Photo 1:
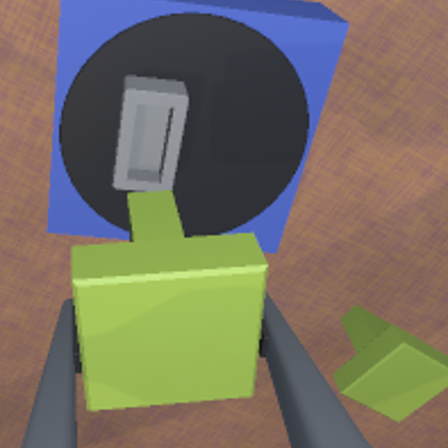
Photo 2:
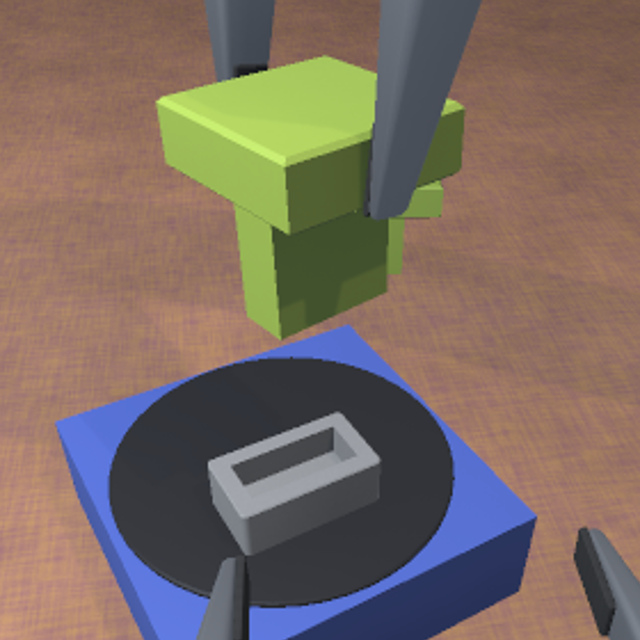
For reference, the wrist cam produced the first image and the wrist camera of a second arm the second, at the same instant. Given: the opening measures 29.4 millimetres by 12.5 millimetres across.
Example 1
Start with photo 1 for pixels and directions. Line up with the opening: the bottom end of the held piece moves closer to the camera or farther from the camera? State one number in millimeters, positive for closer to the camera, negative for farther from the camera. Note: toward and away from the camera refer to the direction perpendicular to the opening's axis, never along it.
+6.8
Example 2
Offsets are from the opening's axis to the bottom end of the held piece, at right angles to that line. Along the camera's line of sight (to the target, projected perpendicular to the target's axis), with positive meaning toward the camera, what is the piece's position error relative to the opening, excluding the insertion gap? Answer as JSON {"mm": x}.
{"mm": -6.8}
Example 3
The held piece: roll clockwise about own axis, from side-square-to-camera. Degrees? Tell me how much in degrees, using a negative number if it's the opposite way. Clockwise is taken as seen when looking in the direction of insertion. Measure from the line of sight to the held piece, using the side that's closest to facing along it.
+7
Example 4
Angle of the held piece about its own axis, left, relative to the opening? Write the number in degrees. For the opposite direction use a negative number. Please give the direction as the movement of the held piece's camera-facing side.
+9
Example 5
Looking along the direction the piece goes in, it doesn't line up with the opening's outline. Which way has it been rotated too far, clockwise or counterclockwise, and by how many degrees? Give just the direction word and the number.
counterclockwise 9
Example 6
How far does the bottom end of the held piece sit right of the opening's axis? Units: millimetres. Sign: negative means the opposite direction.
-2.5
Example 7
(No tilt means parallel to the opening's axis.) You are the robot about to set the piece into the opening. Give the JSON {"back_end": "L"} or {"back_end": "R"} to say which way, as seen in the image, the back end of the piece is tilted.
{"back_end": "R"}
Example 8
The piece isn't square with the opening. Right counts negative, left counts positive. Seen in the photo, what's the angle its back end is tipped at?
-3°
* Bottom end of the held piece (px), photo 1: (150, 234)
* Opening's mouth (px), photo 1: (149, 144)
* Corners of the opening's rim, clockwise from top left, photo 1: (137, 103), (173, 107), (160, 182), (126, 179)
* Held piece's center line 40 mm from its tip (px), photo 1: (169, 334)
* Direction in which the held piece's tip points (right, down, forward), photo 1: [-0.08, -0.52, 0.85]
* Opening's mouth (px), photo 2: (294, 460)
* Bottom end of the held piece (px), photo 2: (318, 303)
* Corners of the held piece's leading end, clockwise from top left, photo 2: (246, 316), (352, 271), (387, 291), (280, 340)
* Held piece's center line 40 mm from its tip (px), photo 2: (309, 120)
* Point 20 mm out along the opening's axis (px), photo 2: (291, 400)
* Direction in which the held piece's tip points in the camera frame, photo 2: [0.01, 0.78, 0.63]
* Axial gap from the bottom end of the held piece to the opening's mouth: 45.4 mm
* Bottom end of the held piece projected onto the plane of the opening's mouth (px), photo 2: (321, 452)
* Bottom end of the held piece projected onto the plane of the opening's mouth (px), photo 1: (144, 162)
